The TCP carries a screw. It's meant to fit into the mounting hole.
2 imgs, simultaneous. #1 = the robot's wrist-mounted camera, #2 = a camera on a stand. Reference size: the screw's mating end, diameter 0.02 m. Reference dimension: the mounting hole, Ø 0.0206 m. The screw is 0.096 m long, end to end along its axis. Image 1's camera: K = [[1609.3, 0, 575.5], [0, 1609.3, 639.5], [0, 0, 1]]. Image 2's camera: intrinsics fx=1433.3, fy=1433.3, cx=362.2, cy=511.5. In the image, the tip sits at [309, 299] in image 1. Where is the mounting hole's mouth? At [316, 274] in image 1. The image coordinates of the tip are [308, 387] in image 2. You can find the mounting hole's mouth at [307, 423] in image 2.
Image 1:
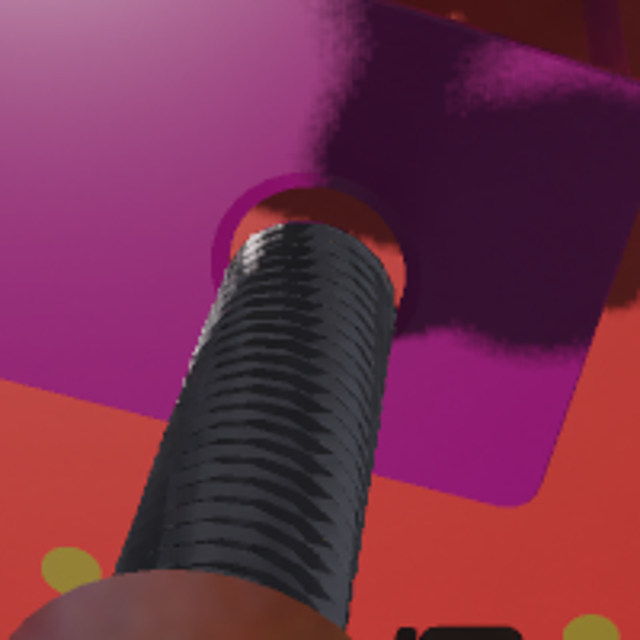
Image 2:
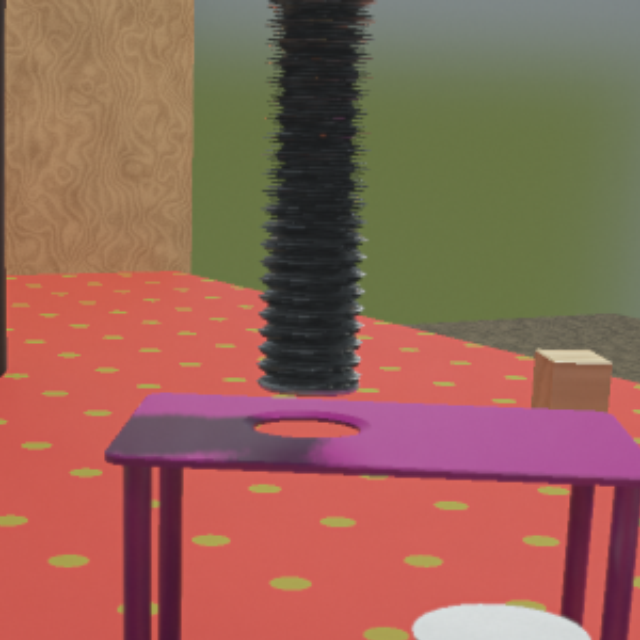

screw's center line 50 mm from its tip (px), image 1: [249, 537]
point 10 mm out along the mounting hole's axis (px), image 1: [307, 310]
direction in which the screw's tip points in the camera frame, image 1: [-0.03, -0.59, 0.81]
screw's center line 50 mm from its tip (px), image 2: [317, 113]
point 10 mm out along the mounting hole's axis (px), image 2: [308, 371]
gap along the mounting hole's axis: 7 mm
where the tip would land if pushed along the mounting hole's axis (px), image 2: [307, 423]
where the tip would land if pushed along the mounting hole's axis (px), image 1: [316, 274]
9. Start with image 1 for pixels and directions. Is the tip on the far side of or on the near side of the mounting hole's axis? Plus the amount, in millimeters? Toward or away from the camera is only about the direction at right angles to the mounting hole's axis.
0 mm
